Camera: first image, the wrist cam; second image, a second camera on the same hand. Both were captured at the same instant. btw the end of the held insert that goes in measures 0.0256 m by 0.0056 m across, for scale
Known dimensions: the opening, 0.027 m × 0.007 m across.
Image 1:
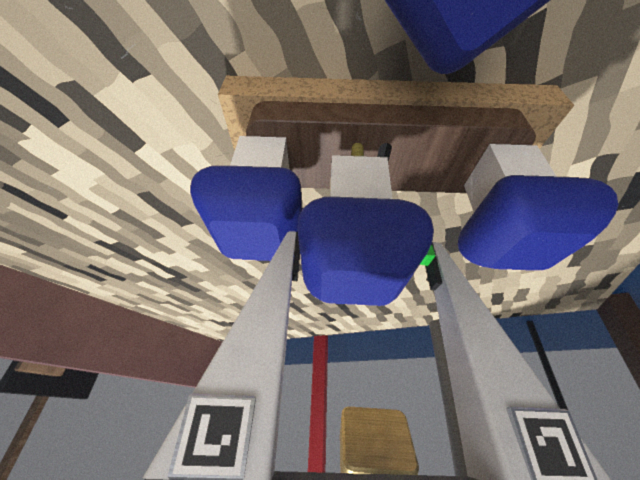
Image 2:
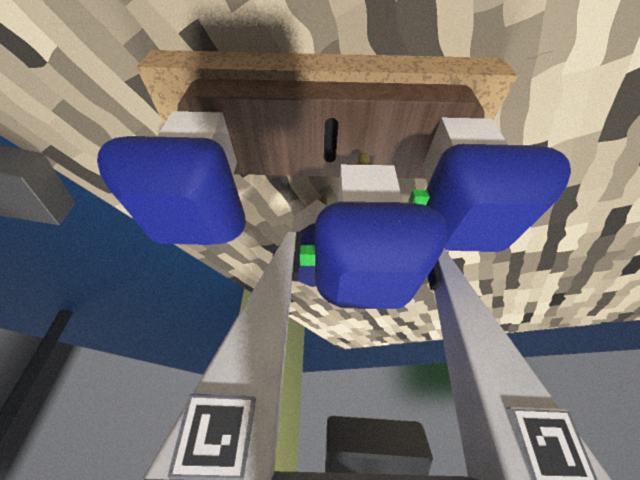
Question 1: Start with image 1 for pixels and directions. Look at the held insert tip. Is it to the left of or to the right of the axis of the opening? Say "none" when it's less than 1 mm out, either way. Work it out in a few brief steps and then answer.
Tip at (355, 162), opening at (381, 163)
Gap along the axis ≈ 12.0 mm
Pushed straight in, it lands at (354, 147)
Its miss has a component of 25.9 px left
Scale that way ≈ 1.85 px/mm
Offset = 25.9 / 1.85 = 14.0 mm
So: Left

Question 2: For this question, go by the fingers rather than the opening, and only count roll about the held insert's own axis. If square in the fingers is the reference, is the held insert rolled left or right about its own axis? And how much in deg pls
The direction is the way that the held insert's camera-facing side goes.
Left, 4 degrees

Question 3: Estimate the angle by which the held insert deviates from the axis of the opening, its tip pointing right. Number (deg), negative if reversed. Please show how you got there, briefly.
Tip at (355, 162)
50 mm back along its center line: (357, 245)
If it were straight, that would be at (359, 244)
The difference has a component of 1.9 px left
At about 2.44 px/mm, that's 1.9 / 2.44 = 0.8 mm
Its back end leans asin(0.8 / 50) = 1° that way, so its tip points right
So: +1

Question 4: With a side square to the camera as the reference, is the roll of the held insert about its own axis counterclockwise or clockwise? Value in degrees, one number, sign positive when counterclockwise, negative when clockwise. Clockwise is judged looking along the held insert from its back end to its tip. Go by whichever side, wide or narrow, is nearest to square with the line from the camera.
-8

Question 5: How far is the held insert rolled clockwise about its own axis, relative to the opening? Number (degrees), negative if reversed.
0

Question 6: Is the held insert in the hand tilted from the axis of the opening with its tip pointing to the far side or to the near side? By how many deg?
Near side, 1 degree

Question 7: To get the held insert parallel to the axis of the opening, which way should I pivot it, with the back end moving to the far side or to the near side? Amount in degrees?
Near side, 1 degree

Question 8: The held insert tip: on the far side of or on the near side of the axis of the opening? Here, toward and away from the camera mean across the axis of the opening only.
Near side
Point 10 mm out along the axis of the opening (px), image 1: (383, 175)
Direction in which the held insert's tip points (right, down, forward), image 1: [0.05, -0.84, 0.54]
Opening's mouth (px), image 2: (330, 141)
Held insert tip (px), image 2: (361, 172)
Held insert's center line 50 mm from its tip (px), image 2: (370, 250)
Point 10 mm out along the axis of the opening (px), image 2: (330, 153)
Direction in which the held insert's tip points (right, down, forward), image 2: [0.01, -0.80, 0.60]
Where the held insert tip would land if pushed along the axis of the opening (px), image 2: (359, 158)
